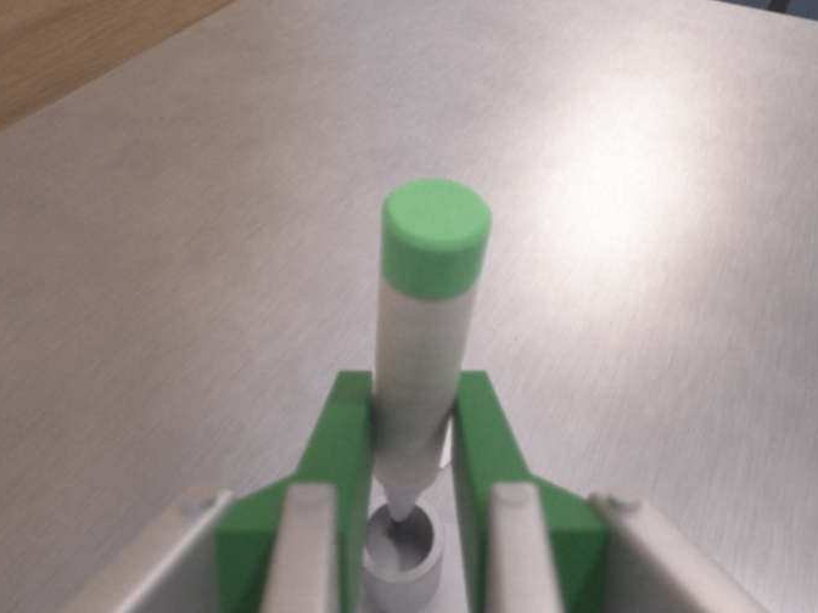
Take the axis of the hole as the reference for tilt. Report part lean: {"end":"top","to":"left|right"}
{"end":"top","to":"right"}
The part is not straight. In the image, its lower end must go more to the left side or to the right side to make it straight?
right
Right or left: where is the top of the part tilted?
right
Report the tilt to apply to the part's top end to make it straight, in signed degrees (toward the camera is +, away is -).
+2°
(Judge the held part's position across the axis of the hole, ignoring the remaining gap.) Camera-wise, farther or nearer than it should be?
Farther
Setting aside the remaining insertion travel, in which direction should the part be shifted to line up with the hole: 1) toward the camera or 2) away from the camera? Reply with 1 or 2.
1
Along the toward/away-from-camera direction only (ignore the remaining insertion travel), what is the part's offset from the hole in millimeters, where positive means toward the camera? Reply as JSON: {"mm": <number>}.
{"mm": -0.9}
